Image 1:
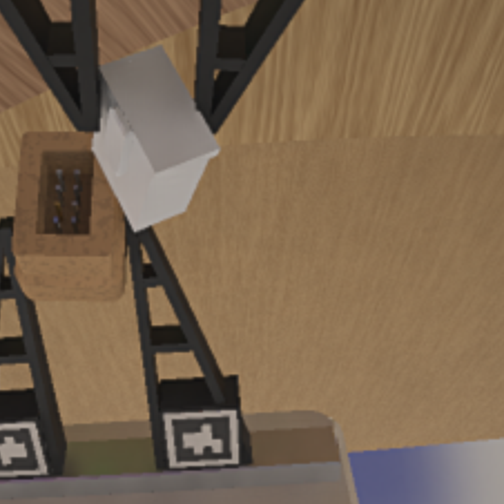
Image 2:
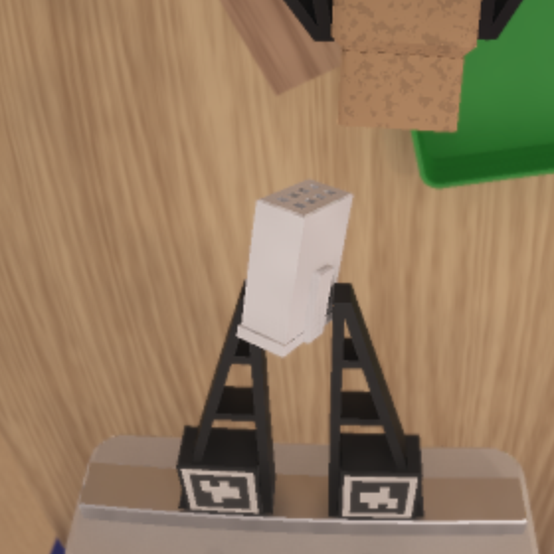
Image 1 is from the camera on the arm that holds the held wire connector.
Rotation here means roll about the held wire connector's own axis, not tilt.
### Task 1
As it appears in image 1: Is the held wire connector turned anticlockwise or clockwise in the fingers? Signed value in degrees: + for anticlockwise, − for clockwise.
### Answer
+28
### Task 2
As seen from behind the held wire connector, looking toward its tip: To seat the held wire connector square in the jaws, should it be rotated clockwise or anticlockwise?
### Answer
clockwise
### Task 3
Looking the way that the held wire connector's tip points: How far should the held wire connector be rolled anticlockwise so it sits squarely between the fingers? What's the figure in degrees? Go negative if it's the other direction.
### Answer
-28
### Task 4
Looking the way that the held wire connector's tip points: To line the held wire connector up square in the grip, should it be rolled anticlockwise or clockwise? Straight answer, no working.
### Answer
clockwise
